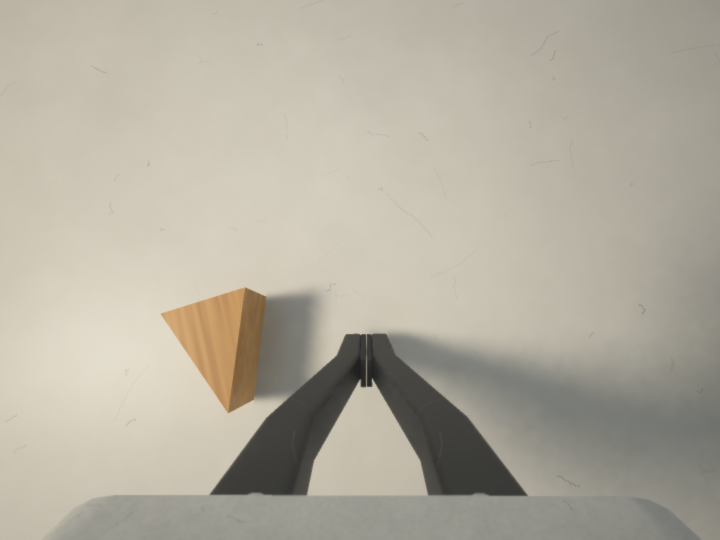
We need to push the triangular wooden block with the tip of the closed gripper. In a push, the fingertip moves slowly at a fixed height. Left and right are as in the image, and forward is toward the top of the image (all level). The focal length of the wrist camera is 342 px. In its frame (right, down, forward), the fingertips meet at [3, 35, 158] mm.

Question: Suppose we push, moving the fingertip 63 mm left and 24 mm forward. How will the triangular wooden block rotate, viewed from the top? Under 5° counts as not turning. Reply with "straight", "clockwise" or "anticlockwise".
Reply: anticlockwise

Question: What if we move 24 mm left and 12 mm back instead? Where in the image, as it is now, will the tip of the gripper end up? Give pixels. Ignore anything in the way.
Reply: [312, 373]
